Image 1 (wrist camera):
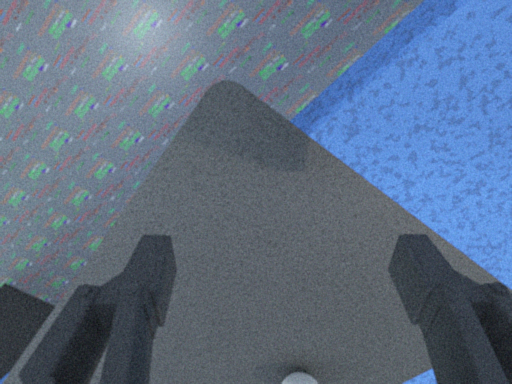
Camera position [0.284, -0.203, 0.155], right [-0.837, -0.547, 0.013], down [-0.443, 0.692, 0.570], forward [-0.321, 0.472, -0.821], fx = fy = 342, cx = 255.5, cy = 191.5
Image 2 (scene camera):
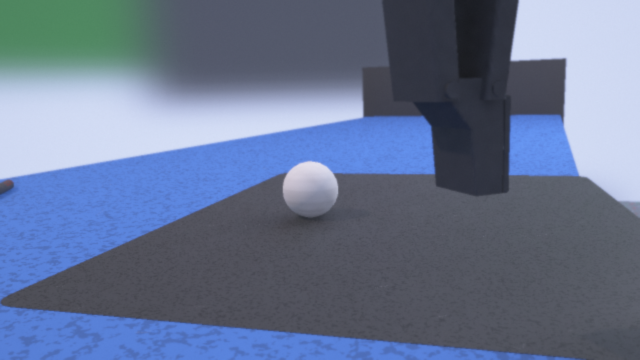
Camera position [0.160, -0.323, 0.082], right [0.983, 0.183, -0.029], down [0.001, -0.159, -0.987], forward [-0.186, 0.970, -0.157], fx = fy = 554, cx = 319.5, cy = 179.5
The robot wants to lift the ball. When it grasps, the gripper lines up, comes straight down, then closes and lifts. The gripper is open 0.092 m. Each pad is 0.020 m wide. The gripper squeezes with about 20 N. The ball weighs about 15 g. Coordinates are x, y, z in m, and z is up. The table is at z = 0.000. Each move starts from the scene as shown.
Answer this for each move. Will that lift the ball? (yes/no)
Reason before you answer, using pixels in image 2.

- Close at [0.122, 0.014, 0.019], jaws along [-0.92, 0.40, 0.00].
Open fingertips: [304, 187] and [433, 199]
Their height above the table: 0.019 m
Way in: a finger hits the ball at [303, 163].
Answer: no

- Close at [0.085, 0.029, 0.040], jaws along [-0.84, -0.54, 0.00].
Open fingertips: [239, 161] and [370, 151]
Their height above the table: 0.040 m
Way in: clear.
Between the pads: nothing. They close 0.004 m short of it.
Answer: no
